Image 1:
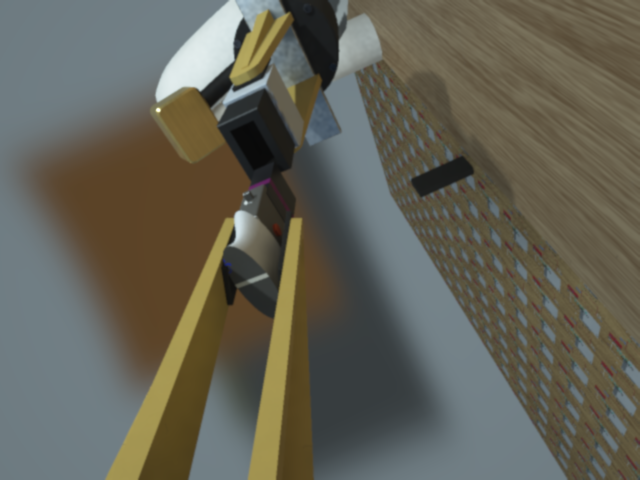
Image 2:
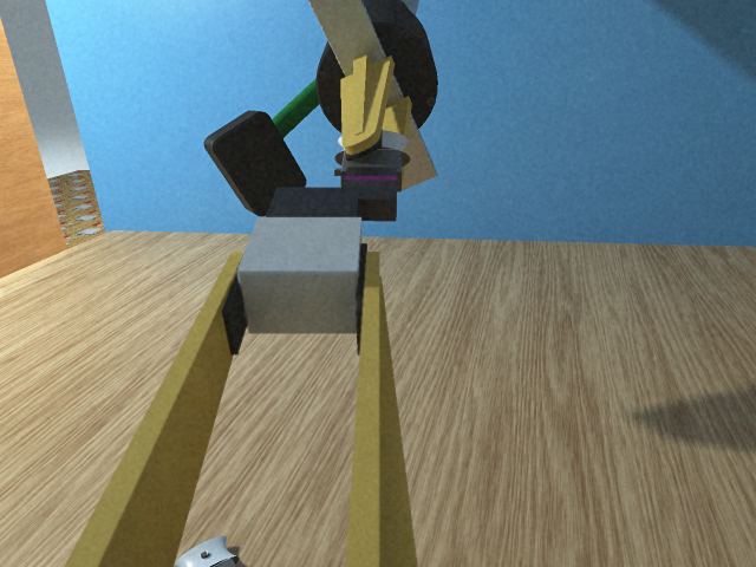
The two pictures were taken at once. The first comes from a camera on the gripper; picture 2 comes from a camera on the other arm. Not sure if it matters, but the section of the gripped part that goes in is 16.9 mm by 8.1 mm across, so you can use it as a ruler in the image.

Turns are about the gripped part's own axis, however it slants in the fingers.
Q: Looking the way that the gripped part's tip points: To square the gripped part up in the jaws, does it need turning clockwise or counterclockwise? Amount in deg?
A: 25.1° clockwise
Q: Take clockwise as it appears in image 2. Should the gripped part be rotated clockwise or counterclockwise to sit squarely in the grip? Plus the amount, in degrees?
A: 25.1° counterclockwise
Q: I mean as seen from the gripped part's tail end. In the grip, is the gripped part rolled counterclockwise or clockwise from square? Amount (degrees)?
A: 25.1° counterclockwise
